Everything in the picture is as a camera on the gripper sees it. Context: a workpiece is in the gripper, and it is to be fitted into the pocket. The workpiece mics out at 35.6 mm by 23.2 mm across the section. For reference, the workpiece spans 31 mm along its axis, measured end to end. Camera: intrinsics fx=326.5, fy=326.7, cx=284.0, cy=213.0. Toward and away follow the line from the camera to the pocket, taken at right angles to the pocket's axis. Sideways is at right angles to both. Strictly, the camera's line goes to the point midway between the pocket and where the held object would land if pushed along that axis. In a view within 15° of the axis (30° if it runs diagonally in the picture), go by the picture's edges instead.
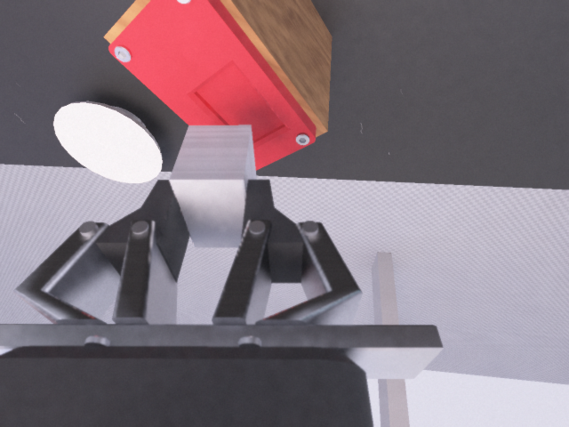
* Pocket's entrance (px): (240, 112)
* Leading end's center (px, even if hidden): (227, 161)
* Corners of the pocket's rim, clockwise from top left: (192, 95), (232, 66), (285, 128), (246, 149)
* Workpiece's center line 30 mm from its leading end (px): (216, 216)
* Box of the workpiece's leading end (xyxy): [191, 125, 256, 192]
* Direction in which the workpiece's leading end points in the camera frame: [0.01, -0.74, 0.67]
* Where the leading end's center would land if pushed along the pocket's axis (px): (243, 108)

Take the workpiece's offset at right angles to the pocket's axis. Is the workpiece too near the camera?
Yes

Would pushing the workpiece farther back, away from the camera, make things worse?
No

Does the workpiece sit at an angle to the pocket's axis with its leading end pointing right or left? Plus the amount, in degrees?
Left, 4 degrees

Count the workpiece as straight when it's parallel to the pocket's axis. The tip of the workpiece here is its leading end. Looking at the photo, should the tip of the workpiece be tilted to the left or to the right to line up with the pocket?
To the right.

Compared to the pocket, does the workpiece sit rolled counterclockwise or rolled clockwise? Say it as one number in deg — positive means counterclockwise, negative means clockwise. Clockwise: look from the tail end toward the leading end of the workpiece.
-35

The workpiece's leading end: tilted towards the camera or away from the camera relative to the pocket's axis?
Away

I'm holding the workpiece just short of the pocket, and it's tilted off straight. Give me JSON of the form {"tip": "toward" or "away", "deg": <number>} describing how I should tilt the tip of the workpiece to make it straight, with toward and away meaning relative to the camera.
{"tip": "toward", "deg": 6}
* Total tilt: 7 degrees
